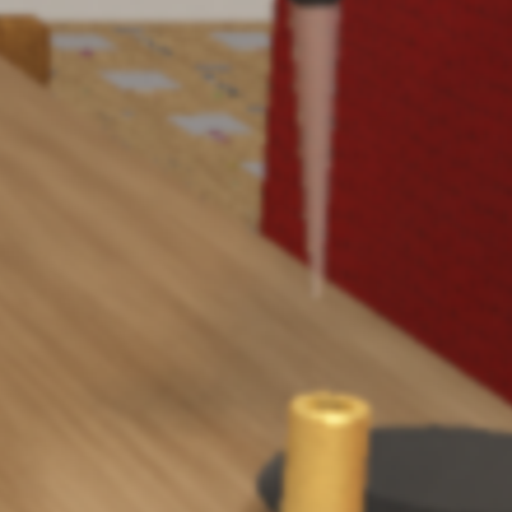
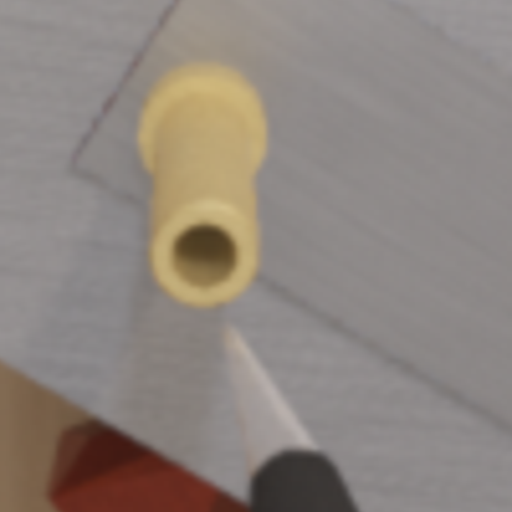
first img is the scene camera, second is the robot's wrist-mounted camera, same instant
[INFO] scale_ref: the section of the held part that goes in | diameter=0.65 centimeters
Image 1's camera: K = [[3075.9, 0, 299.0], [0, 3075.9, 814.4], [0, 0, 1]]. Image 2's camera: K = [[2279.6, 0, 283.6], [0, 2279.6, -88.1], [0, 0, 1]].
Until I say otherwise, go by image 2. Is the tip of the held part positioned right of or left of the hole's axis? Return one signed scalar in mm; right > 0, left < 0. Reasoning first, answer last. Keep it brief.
Leading end at [228, 332], hole at [204, 255]
Gap along the axis ≈ 15.1 mm
Pushed straight in, it lands at [226, 277]
Its miss has a component of 21.5 px right
Scale that way ≈ 9.76 px/mm
Offset = 21.5 / 9.76 = 2.2 mm
=> 2.2
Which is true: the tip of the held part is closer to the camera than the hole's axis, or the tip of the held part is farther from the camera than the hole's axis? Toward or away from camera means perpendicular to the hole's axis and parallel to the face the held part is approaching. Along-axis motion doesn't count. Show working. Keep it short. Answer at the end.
Image 2: leading end at [228, 332], hole at [204, 255]
Image 1: leading end at [316, 295], hole at [330, 405]
Let g be the gap along the axis, d the offset away from image 2's camera, and s the offset to the right in image 2
s ≈ 2.2 mm
In image 2 it looks 7.3 mm out along the axis: 0.34 g + 0.94 d - 0.01 s = 7.3
In image 1 it looks 14.8 mm out along the axis: 0.96 g + 0.27 d - 0.13 s = 14.8
Solving: g = 15.1 mm, d = 2.3 mm
=> Farther
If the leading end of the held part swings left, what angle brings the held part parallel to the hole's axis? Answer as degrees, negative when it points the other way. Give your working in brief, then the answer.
Leading end at [228, 332]
30 mm back along its center line: [274, 441]
If it were straight, that would be at [234, 466]
The difference has a component of 40.3 px right
At about 12.03 px/mm, that's 40.3 / 12.03 = 3.3 mm
Its rear end leans asin(3.3 / 30) = 6° that way, so its leading end points left
=> -6
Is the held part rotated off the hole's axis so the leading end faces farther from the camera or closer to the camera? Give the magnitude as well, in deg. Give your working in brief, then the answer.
Leading end at [228, 332]
30 mm back along its center line: [274, 441]
If it were straight, that would be at [234, 466]
The difference has a component of 22.2 px closer to the camera
At about 11.25 px/mm, that's 22.2 / 11.25 = 2.0 mm
Its rear end leans asin(2.0 / 30) = 4° that way, so its leading end points farther from the camera
=> 4 deg farther
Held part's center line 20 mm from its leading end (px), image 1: [315, 155]
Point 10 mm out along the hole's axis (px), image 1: [335, 336]
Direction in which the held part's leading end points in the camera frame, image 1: [0.01, 0.86, 0.51]
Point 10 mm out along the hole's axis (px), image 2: [205, 290]
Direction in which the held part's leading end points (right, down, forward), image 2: [-0.15, -0.12, 0.98]
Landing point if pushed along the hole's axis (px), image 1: [308, 401]
